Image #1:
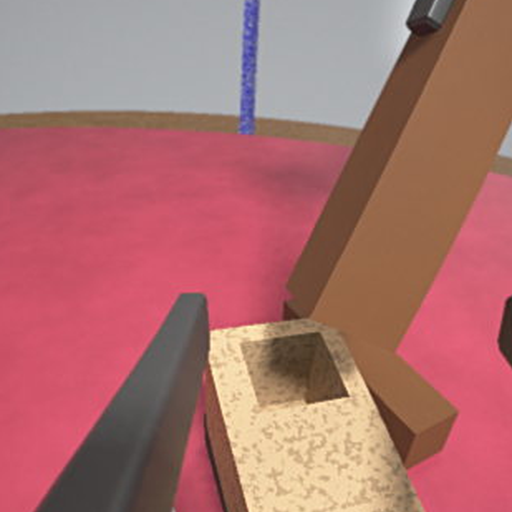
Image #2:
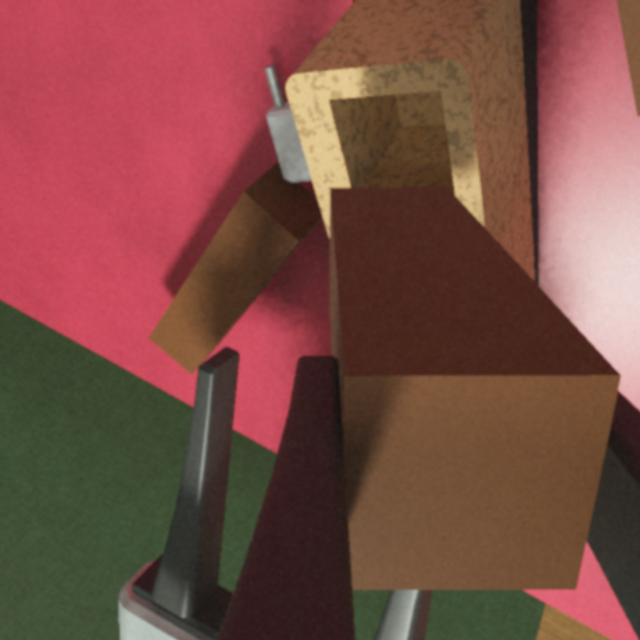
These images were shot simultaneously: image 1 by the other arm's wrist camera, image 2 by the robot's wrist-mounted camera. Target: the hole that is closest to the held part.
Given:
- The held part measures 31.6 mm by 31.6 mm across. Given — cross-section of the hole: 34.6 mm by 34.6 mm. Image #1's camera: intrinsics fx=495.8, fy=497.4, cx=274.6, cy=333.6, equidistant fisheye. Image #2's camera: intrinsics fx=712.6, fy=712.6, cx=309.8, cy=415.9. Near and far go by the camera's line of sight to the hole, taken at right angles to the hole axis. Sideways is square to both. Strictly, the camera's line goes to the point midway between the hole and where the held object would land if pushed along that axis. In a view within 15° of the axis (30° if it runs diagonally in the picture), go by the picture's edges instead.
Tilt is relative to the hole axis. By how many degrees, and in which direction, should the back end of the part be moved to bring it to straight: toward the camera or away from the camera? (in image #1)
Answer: 31°, toward the camera
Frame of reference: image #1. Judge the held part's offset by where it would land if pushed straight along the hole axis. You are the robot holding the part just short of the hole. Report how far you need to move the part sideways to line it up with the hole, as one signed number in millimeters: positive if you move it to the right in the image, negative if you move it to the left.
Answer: -11.5 mm
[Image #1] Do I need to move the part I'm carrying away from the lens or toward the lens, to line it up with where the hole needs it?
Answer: I need to move it away from the lens.
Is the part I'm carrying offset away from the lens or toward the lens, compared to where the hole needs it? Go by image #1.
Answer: It's offset toward the lens.
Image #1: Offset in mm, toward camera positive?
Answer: 4.0 mm
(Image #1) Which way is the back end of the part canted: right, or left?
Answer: It's canted right.
